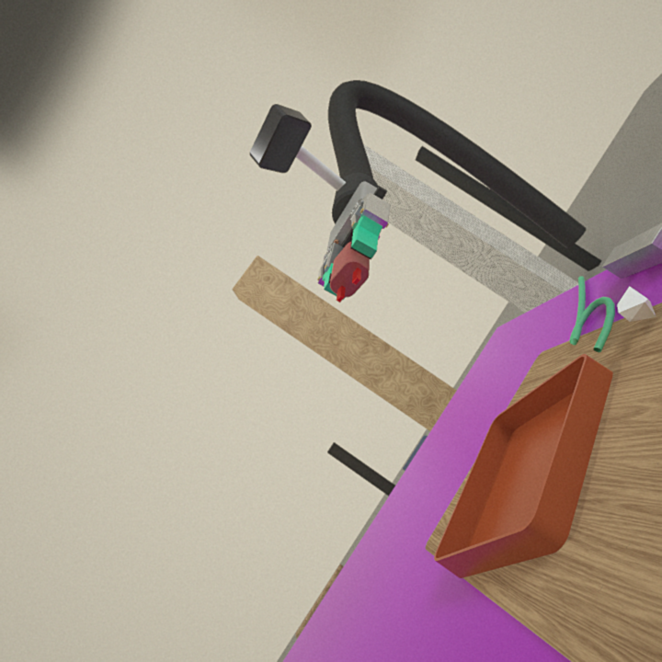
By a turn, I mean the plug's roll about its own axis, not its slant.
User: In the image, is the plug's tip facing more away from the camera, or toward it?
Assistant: toward

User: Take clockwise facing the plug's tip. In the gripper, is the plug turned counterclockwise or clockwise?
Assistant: clockwise

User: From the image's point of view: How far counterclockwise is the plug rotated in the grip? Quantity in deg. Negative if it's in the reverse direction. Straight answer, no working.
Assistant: -6.9
